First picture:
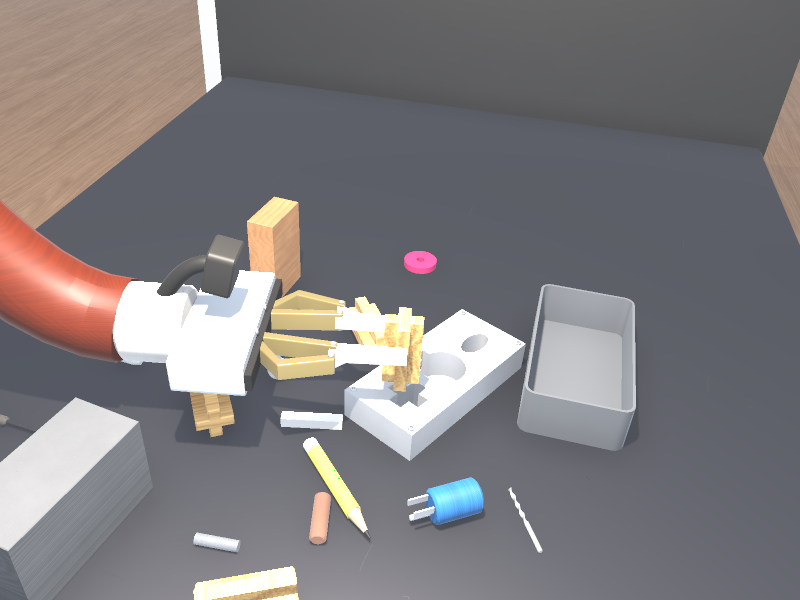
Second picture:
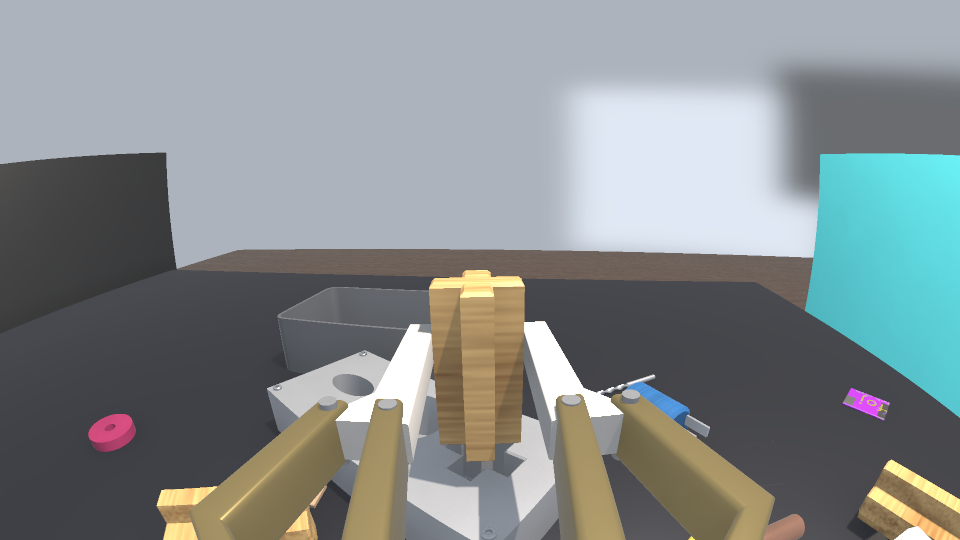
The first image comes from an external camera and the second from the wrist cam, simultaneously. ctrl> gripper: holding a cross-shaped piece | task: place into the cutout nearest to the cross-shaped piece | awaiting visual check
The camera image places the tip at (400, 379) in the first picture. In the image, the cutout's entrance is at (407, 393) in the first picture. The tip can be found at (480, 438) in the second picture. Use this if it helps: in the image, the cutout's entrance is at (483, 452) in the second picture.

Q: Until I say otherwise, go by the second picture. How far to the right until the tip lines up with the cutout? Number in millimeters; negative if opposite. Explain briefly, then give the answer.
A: Tip at (480, 438), cutout at (483, 452)
Gap along the axis ≈ 14.3 mm
Pushed straight in, it lands at (480, 463)
Its miss has a component of 2.9 px to the left
Scale that way ≈ 2.27 px/mm
Offset = 2.9 / 2.27 = 1.3 mm
=> 1.3
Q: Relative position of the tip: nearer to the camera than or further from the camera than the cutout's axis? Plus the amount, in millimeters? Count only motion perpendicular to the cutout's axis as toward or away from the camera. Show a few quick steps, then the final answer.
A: The second picture: tip at (480, 438), cutout at (483, 452)
The first picture: tip at (400, 379), cutout at (407, 393)
Let g be the gap along the axis, d the offset away from the second picture's camera, and s the offset to the right in the second picture
s ≈ -1.3 mm
In the second picture it looks 6.1 mm out along the axis: 0.77 g + 0.64 d = 6.1
In the first picture it looks -7.7 mm across the axis (right is positive): 1.0 d + 0.01 s = -7.7
Solving: g = 14.3 mm, d = -7.7 mm
=> 7.7 mm nearer
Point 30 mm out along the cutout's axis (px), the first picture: (410, 367)
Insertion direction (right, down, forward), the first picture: [-0.06, 0.81, 0.58]
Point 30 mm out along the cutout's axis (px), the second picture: (482, 397)
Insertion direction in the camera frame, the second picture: [0.02, 0.97, 0.23]
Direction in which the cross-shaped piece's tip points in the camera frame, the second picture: [0.02, 0.97, 0.23]
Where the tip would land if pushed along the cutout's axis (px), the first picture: (399, 391)
